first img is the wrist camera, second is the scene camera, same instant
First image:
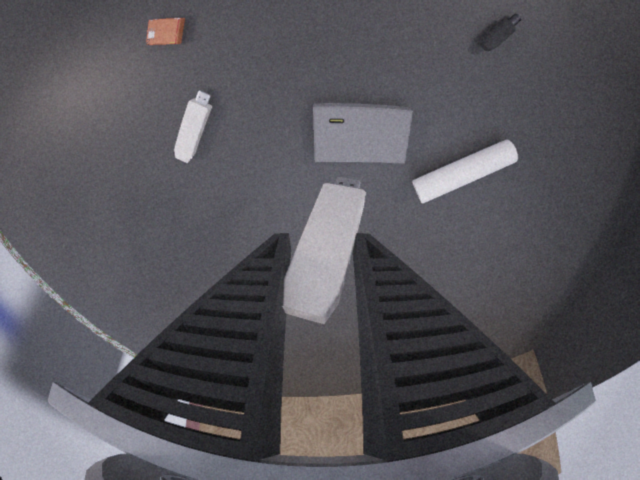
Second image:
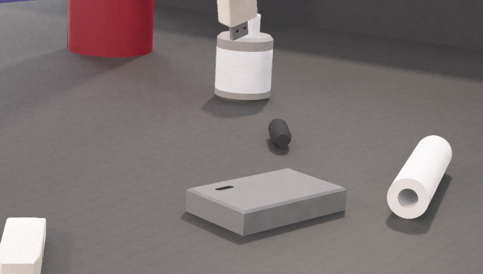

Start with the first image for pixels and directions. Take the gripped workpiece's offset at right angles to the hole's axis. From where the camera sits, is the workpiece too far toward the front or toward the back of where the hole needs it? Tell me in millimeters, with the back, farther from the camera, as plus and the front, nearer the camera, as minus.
+3.2 mm
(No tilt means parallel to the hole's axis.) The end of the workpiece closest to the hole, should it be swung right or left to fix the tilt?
It should be swung left.
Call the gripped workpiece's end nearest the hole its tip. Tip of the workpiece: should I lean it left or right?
Left.
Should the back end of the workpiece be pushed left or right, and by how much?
Right, 18°
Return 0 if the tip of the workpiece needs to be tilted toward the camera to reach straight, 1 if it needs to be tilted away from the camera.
1
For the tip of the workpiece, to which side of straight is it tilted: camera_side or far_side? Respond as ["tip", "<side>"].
["tip", "camera_side"]
